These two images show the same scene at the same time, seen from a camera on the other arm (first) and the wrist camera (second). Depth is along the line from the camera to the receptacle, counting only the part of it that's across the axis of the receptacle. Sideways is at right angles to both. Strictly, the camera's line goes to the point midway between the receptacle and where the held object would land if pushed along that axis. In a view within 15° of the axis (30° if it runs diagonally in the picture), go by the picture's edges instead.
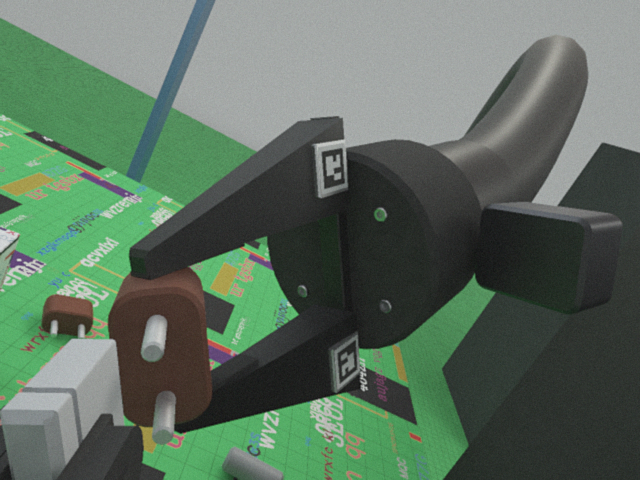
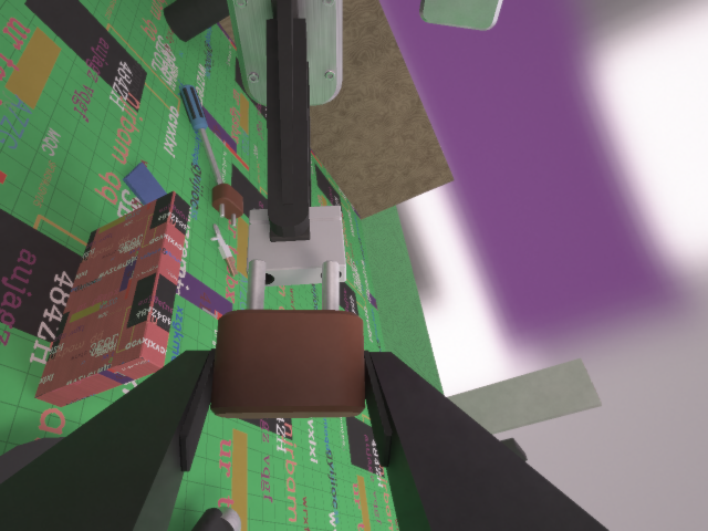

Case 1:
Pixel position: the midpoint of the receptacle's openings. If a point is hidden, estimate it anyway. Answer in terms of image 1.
(101, 401)

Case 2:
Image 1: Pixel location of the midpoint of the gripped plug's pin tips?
(157, 395)

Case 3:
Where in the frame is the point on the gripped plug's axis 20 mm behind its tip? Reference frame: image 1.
(162, 353)

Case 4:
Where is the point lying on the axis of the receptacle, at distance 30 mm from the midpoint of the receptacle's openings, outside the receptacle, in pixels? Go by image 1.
(149, 331)

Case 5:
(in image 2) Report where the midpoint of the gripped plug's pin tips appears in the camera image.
(294, 262)

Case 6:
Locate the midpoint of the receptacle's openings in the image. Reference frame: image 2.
(297, 277)

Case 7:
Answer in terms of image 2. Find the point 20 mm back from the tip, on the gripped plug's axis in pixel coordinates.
(291, 337)

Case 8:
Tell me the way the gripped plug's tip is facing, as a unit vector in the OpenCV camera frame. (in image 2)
[-0.02, -0.93, 0.36]

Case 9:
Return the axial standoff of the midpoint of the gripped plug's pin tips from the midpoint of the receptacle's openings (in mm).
2.3

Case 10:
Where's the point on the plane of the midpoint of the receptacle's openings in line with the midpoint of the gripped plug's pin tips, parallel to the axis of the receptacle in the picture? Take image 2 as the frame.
(294, 254)

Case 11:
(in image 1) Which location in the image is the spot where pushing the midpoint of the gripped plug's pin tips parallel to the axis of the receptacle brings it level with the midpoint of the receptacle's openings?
(154, 402)

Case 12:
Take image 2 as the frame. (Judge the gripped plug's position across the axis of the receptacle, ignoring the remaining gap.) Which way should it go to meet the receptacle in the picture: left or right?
Right

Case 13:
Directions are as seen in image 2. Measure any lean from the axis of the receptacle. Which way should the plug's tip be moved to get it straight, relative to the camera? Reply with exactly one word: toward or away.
away

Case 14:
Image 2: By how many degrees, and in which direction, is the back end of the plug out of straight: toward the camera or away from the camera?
14°, away from the camera

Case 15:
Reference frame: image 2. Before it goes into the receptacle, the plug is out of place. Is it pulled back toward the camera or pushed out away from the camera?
Pulled back

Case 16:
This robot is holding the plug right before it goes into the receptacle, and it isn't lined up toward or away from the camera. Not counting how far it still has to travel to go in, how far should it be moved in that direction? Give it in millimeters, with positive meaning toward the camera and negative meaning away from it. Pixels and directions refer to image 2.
-10.5 mm

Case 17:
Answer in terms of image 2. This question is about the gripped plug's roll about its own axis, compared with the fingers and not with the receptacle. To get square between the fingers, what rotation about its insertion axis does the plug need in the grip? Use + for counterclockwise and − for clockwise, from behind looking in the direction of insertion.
-3°

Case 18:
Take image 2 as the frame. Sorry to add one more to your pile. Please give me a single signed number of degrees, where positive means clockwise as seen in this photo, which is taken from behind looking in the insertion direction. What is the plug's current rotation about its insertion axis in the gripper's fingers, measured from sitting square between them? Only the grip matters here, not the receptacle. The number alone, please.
-3

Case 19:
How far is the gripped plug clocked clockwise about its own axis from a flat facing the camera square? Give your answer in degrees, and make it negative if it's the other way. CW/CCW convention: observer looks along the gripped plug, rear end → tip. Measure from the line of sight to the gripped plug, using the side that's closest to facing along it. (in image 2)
-3

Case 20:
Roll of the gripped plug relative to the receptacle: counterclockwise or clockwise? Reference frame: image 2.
Clockwise

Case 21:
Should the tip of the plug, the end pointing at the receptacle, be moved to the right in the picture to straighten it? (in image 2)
No

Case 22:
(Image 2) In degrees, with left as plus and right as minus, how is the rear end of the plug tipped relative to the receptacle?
+3°
